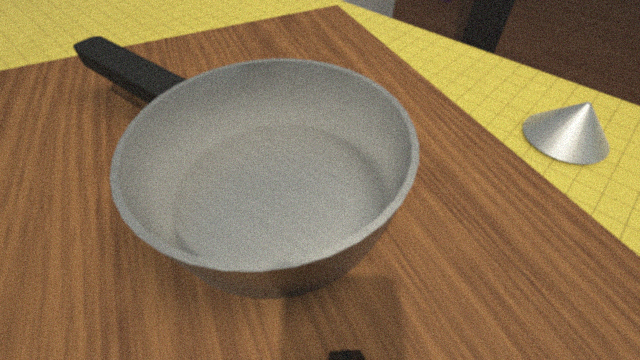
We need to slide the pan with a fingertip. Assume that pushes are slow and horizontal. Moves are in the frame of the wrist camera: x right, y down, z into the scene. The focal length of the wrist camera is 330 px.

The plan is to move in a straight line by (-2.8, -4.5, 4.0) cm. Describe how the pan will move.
It slides along with almost no turn.

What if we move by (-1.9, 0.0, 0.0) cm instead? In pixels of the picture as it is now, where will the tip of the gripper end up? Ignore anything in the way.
(298, 354)

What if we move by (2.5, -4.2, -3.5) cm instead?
(435, 277)

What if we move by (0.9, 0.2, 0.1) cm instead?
(365, 357)
